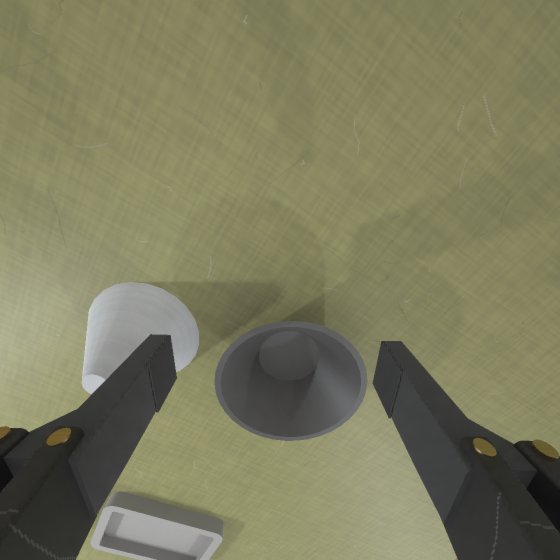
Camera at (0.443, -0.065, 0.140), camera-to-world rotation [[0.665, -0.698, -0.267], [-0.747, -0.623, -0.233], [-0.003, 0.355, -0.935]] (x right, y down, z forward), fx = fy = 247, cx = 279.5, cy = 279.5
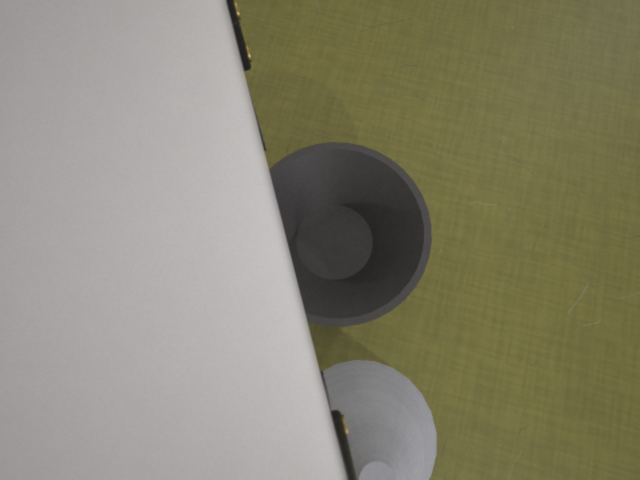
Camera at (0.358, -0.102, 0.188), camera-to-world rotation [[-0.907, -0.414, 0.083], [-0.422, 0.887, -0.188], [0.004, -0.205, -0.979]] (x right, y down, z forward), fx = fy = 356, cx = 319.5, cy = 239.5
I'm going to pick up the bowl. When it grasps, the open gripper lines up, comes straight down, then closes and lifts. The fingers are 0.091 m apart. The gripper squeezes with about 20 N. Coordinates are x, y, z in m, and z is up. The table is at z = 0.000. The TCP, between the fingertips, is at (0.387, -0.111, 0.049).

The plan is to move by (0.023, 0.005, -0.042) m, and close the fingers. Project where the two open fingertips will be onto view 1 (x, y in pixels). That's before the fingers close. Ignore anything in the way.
(218, 280) and (375, 285)

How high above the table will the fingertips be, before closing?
0.007 m

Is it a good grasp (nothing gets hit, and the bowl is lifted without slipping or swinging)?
No.

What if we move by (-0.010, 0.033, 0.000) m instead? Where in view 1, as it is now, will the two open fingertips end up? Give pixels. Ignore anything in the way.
(96, 328) and (309, 334)
